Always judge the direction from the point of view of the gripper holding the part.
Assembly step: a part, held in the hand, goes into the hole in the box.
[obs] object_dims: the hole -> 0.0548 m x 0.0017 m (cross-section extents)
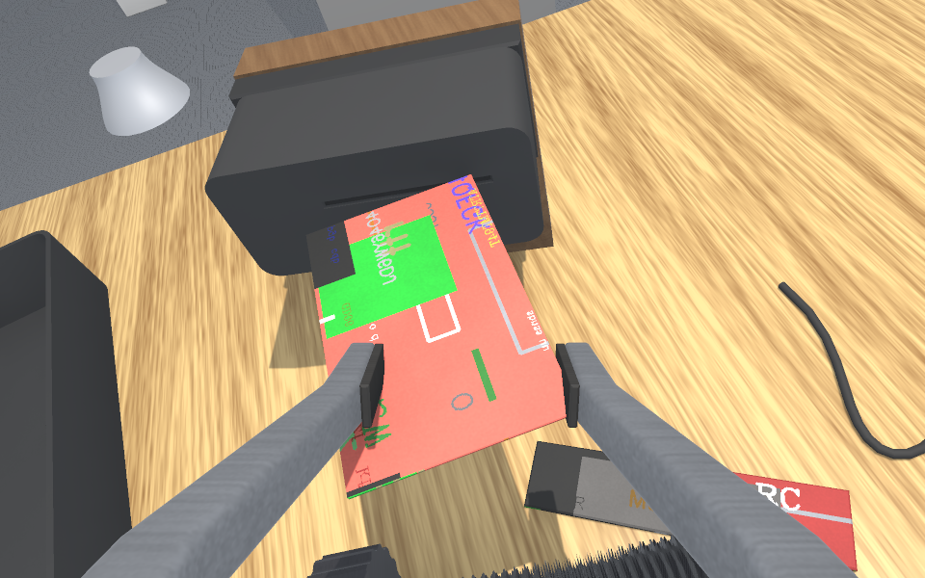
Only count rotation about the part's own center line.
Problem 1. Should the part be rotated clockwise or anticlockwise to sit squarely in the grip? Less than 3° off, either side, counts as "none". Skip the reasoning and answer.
clockwise
